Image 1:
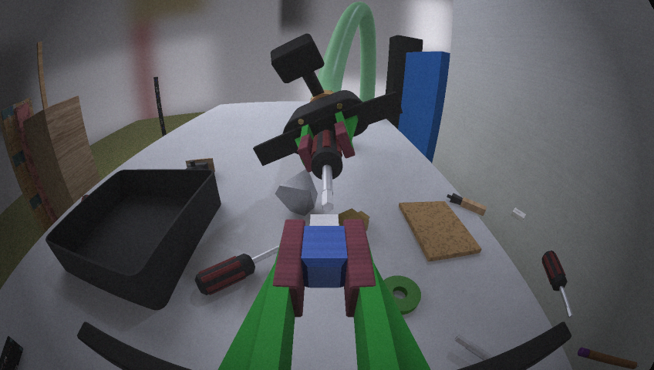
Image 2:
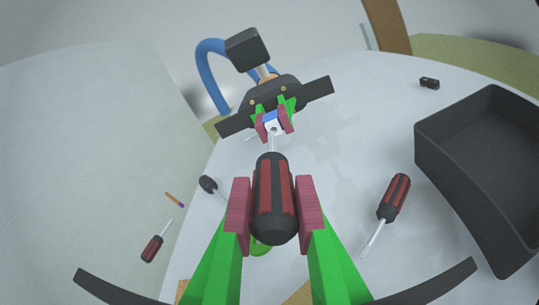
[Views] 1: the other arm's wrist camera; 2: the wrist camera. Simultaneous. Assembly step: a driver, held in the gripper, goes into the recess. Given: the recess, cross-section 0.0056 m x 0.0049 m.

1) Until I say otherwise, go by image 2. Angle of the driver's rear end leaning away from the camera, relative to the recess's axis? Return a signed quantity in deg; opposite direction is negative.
0
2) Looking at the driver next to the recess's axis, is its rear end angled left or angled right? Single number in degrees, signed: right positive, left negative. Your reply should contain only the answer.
0
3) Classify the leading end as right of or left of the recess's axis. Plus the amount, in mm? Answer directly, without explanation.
left, 2.0 mm
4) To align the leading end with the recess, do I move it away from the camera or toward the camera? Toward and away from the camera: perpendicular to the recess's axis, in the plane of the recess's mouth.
away
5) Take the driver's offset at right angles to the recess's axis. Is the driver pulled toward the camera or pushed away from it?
pulled
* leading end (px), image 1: (327, 207)
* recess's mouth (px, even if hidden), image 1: (324, 224)
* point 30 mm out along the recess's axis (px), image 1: (324, 184)
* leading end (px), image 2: (271, 133)
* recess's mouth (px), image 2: (273, 130)
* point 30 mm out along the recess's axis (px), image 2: (275, 151)
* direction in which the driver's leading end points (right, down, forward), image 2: [0.00, -0.52, 0.85]
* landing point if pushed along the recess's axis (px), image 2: (270, 128)
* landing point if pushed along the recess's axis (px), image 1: (328, 220)
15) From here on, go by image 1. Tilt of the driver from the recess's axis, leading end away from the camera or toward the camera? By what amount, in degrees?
0 deg
